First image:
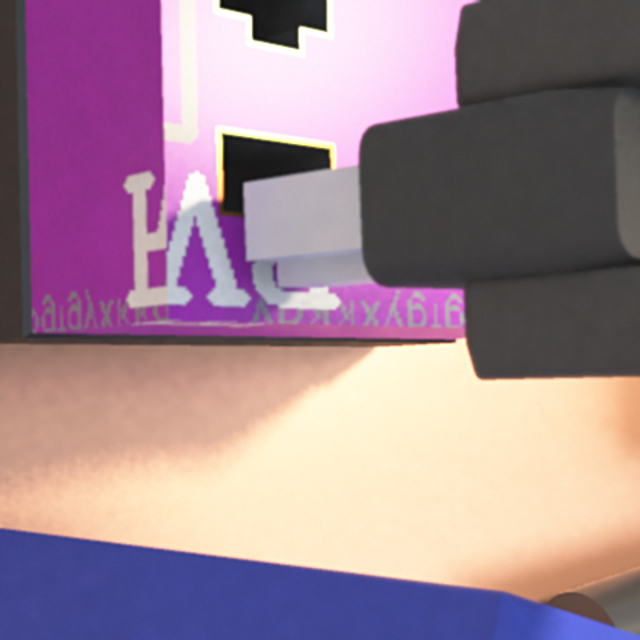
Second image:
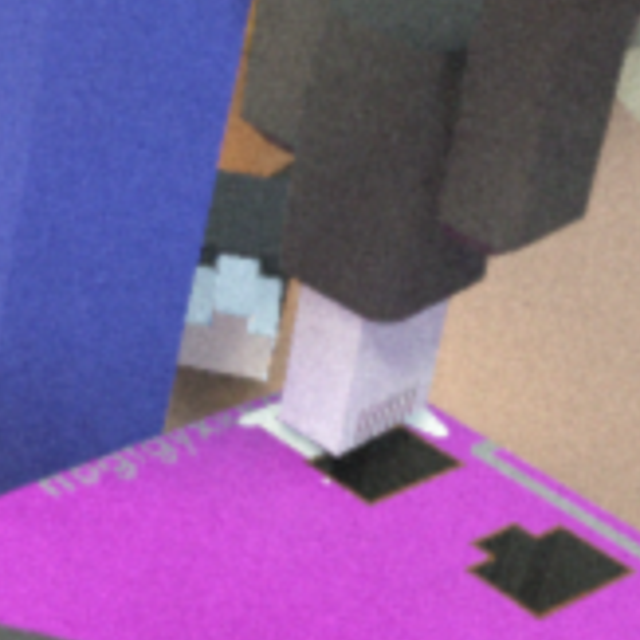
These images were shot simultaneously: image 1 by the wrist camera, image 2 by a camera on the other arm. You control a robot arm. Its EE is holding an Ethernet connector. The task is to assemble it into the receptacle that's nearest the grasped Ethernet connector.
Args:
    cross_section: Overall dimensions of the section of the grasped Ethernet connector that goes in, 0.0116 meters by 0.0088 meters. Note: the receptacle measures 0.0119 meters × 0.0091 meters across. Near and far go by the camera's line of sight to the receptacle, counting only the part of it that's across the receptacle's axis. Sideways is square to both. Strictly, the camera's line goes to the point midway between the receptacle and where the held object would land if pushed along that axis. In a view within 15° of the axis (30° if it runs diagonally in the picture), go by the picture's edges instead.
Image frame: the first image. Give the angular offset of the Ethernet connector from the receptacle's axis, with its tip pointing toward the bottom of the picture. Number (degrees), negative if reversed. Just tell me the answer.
-1

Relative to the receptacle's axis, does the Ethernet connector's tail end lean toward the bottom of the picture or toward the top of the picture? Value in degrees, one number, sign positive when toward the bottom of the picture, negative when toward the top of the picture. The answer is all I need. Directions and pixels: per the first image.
1

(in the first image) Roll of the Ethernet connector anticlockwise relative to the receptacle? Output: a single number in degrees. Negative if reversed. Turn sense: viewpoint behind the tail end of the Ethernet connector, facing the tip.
2

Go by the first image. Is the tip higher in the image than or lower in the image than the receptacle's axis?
lower

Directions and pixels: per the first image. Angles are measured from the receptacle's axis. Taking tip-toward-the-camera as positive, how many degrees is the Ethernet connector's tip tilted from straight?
5 degrees

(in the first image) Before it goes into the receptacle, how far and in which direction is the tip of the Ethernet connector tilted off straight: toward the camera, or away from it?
5° toward the camera

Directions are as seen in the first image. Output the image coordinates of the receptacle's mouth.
[278, 178]

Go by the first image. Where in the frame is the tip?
[295, 225]

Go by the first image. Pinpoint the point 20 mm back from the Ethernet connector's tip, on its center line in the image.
[463, 204]

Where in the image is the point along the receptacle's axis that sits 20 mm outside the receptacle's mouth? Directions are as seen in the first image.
[425, 148]

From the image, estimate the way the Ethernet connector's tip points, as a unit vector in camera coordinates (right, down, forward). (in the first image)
[-0.80, 0.02, 0.60]

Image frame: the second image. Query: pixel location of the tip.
[352, 415]

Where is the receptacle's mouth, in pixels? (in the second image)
[385, 463]

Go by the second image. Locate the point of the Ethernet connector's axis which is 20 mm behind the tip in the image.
[389, 222]

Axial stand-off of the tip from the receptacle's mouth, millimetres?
2.4 mm

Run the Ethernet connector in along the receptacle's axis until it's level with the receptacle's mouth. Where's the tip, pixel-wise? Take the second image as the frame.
[346, 438]

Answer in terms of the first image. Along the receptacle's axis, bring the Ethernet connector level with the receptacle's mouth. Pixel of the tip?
[279, 228]
